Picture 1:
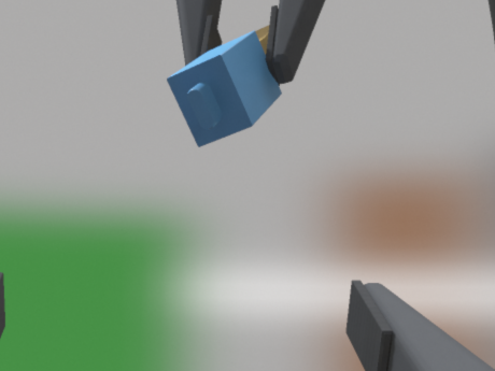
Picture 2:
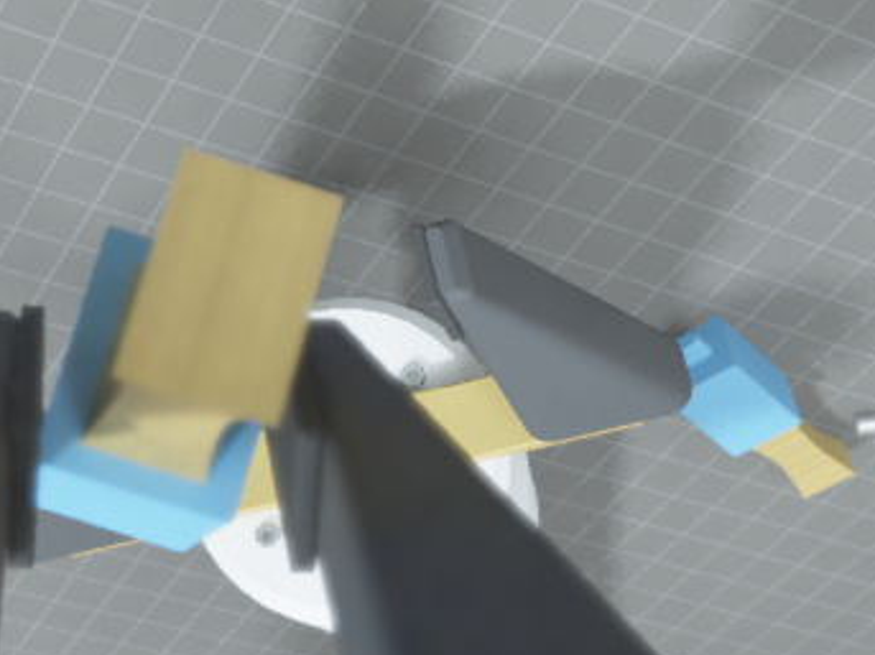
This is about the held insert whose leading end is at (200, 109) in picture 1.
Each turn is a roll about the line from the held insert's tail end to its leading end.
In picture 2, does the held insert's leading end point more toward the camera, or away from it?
away
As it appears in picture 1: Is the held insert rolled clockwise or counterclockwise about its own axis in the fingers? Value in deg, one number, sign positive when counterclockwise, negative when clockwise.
16
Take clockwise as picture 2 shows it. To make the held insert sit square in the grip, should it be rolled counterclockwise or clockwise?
counterclockwise
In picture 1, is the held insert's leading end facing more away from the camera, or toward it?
toward
